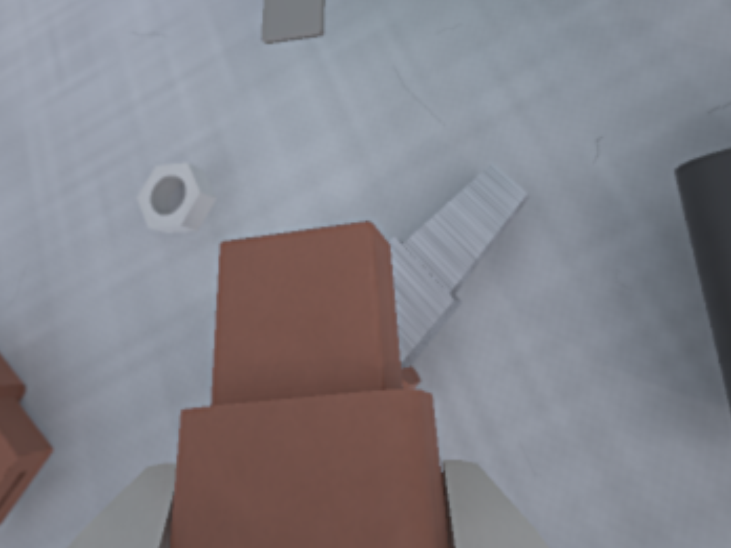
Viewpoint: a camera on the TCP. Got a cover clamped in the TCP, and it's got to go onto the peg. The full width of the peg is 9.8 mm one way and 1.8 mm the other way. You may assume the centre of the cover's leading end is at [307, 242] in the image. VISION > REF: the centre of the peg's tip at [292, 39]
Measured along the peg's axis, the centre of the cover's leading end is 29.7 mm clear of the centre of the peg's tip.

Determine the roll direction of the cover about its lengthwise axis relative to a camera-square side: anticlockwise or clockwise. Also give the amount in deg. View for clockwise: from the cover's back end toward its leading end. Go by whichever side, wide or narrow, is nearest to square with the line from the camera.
18° anticlockwise
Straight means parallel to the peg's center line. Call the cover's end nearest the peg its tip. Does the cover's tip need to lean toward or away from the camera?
It needs to lean toward the camera.
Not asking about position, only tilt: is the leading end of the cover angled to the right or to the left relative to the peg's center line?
left
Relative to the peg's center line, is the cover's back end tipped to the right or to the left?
right
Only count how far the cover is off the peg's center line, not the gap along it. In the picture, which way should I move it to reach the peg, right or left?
left
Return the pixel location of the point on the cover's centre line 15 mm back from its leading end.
[310, 371]
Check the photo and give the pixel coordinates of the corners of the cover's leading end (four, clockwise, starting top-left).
[217, 241], [371, 219], [391, 244], [253, 262]
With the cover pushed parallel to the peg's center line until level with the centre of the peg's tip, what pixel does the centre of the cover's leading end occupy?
[314, 36]
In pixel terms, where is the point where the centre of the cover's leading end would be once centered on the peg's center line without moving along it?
[282, 244]
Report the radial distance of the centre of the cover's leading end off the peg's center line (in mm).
3.5
